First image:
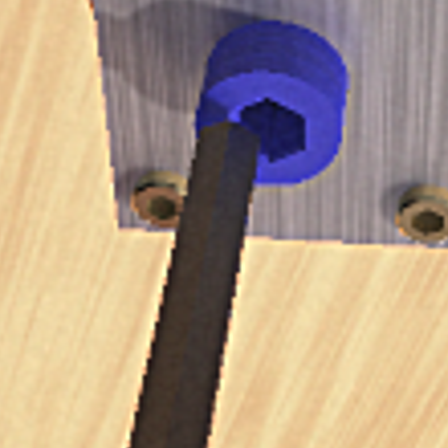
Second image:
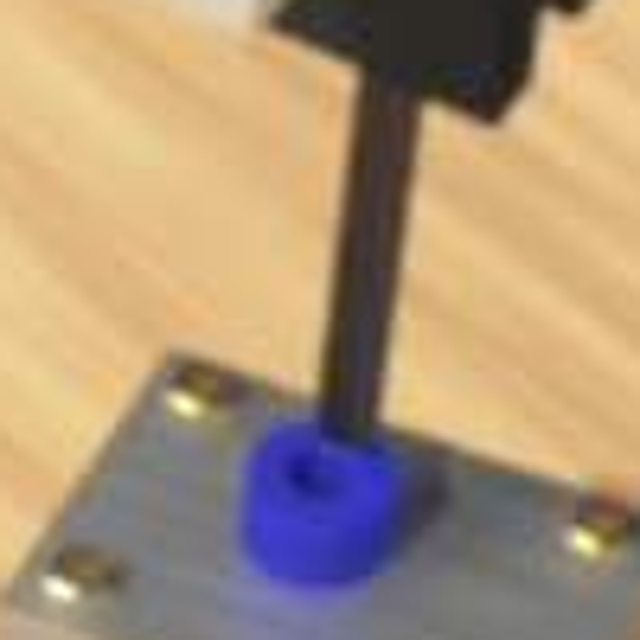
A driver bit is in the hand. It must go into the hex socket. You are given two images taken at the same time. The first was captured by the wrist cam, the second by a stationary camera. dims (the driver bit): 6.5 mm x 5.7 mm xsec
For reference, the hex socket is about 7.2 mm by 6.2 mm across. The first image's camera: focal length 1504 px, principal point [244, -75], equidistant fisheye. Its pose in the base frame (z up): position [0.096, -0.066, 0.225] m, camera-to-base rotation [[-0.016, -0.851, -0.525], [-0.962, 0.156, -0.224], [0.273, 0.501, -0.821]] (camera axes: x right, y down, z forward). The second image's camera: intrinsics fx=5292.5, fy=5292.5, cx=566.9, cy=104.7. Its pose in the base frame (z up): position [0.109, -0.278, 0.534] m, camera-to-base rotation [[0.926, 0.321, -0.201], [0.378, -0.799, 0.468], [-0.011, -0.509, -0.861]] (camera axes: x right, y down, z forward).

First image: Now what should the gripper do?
Twist the driver bit 6° counterclockwise, as seen from its back end. Shift the driver bit 3.2 mm right. Then slide it straight in.

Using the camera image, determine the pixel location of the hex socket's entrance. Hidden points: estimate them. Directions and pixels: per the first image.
[267, 130]

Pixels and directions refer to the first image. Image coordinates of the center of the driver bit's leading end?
[229, 143]

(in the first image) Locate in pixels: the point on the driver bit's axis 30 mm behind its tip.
[179, 395]

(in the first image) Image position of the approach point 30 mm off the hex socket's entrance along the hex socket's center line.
[224, 375]

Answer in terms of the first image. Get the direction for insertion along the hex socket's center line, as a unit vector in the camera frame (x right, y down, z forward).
[0.12, -0.53, 0.84]

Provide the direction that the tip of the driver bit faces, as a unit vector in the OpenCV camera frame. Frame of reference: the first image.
[0.12, -0.53, 0.84]

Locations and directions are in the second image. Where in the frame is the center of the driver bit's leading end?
[344, 429]

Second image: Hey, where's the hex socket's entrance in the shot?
[324, 471]

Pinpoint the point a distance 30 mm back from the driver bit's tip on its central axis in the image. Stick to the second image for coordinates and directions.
[380, 162]

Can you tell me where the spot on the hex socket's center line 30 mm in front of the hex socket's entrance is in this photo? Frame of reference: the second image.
[361, 206]

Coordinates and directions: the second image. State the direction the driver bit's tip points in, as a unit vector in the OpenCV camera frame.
[-0.13, 0.78, 0.61]

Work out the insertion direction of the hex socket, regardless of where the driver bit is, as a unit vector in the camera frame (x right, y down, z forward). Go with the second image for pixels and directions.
[-0.13, 0.78, 0.61]

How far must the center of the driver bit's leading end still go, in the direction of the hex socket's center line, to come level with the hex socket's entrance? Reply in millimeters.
2.5 mm

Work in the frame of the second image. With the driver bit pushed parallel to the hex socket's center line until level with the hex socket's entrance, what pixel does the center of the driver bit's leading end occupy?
[341, 450]

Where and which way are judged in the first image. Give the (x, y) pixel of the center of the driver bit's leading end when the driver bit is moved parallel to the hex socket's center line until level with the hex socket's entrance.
[232, 126]
